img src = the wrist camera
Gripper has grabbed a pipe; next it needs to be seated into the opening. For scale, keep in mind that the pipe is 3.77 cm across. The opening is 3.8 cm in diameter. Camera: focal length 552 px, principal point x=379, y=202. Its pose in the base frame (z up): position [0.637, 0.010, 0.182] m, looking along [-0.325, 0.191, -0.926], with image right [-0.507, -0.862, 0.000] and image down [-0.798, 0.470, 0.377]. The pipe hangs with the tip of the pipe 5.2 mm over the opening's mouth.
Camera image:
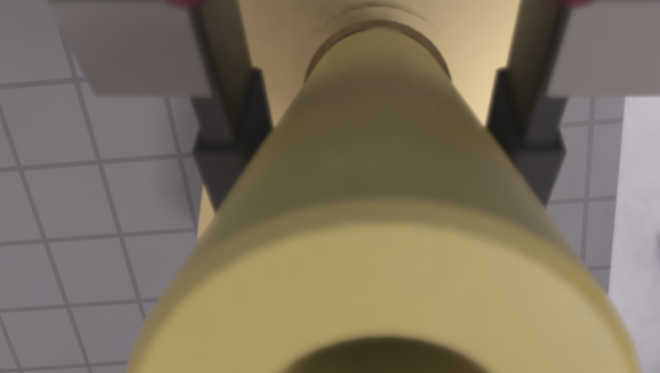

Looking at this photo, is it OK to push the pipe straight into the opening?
Yes. It's lined up and straight, so guide it straight in.

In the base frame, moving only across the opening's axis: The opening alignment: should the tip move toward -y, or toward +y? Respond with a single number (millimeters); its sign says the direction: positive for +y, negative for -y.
0.0

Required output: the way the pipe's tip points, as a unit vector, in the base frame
[0.00, 0.01, -1.00]

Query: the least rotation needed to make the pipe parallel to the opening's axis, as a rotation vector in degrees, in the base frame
[0, 0, 0]
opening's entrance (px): x=377, y=98
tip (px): x=377, y=102
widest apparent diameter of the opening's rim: 136 px
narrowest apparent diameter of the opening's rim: 135 px
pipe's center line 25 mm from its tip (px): x=378, y=125
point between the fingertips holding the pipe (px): x=379, y=203
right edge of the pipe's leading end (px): x=447, y=102
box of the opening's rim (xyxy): [309, 27, 445, 162]
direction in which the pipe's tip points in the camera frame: [-0.01, -0.38, 0.93]
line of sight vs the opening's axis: 12°
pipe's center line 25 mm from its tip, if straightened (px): x=377, y=125
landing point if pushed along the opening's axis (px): x=377, y=98
